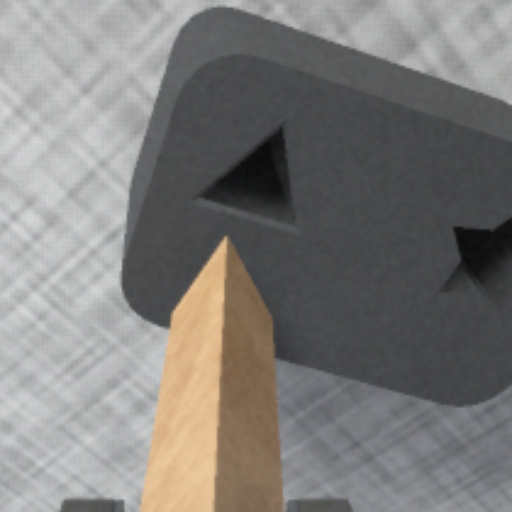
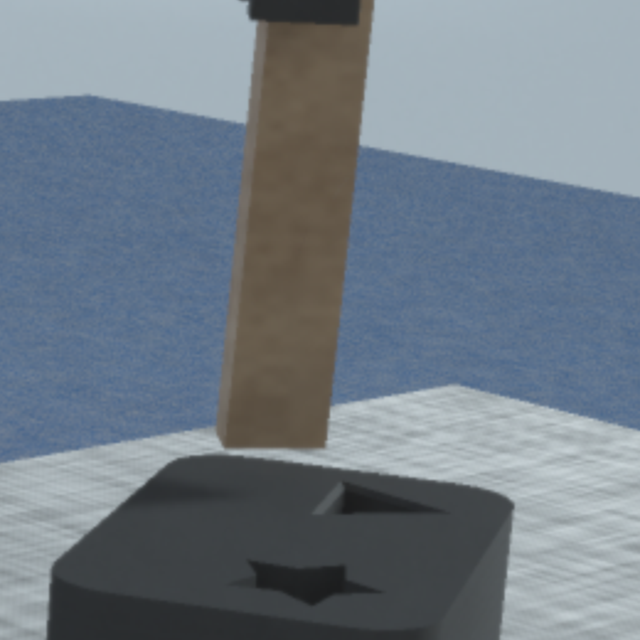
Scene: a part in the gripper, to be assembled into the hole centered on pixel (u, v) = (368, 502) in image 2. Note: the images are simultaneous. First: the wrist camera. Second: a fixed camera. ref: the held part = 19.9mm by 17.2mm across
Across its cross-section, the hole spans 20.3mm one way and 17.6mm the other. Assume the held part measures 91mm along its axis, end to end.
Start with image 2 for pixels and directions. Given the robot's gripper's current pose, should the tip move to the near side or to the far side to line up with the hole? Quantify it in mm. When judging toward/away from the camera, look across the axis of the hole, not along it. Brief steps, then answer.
Image 2: tip at (255, 443), hole at (368, 502)
Image 1: tip at (223, 289), hole at (259, 186)
Let g be the gap along the axis, d the offset away from image 2's camera, and s the offset to the right in image 2
s ≈ -18.9 mm
In image 2 it looks 7.9 mm out along the axis: 0.97 g + 0.25 d = 7.9
In image 1 it looks -12.0 mm across the axis (right is positive): -0.9 d + 0.44 s = -12.0
Solving: g = 7.1 mm, d = 4.1 mm
Final answer: 4.1 mm to the near side

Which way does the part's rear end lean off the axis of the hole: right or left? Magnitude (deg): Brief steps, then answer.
Tip at (255, 443)
50 mm back along its center line: (287, 133)
If it were straight, that would be at (280, 135)
The difference has a component of 5.8 px right
At about 6.36 px/mm, that's 5.8 / 6.36 = 0.9 mm
Its rear end leans asin(0.9 / 50) = 1° that way, so its tip points left
Final answer: 1° right

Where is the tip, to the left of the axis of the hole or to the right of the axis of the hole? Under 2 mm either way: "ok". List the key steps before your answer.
Tip at (255, 443), hole at (368, 502)
Gap along the axis ≈ 7.2 mm
Pushed straight in, it lands at (251, 486)
Its miss has a component of 118.1 px left
Scale that way ≈ 6.24 px/mm
Offset = 118.1 / 6.24 = 18.9 mm
Final answer: Left

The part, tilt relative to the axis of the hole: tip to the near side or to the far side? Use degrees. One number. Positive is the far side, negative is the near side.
-5

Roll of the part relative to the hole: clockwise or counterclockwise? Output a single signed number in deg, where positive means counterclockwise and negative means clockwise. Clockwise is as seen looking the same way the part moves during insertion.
17

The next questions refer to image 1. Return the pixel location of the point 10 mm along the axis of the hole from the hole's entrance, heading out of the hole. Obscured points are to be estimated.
(265, 207)

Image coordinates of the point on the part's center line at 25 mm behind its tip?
(220, 355)

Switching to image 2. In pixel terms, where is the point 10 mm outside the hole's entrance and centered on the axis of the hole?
(374, 441)

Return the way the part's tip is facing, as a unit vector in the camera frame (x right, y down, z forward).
[-0.08, 0.98, 0.18]

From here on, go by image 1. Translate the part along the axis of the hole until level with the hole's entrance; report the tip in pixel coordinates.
(221, 272)

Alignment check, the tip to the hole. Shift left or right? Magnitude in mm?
10.6 mm right

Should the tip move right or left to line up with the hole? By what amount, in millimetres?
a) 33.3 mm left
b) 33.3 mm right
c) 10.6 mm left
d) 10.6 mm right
d
